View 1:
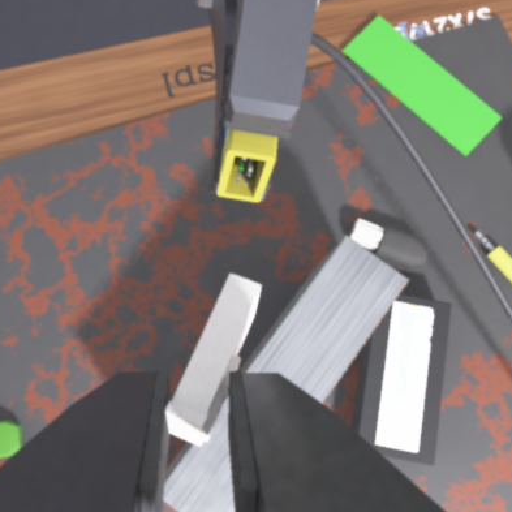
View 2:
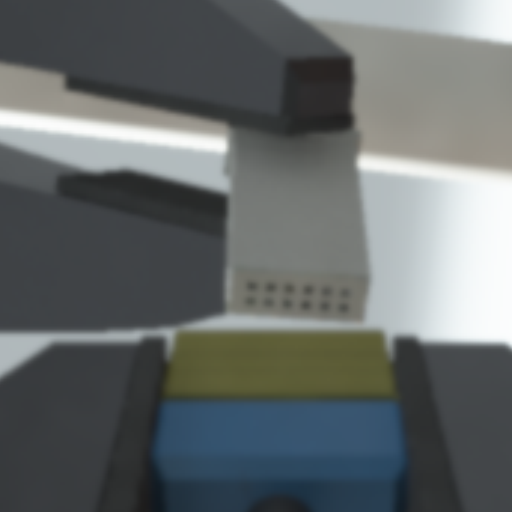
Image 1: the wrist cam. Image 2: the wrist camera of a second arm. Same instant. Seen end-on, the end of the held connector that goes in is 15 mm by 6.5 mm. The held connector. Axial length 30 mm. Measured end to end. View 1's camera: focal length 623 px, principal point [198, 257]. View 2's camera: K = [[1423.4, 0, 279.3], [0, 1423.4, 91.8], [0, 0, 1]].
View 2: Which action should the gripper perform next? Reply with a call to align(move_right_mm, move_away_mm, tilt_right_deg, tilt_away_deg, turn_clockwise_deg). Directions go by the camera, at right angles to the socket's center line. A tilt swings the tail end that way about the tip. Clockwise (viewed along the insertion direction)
align(-1.9, -2.8, 1, 16, 6)
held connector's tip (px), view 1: [243, 294]
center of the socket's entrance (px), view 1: [244, 177]
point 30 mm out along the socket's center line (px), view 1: [229, 303]
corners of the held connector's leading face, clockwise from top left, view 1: [230, 272], [261, 284], [254, 314], [226, 303]
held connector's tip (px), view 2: [298, 297]
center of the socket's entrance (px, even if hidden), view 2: [279, 382]
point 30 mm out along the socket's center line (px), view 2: [279, 262]
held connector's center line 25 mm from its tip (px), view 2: [292, 170]
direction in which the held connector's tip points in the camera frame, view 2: [0.01, 0.49, -0.87]
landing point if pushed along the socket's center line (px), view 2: [301, 411]
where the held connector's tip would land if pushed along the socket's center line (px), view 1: [255, 184]
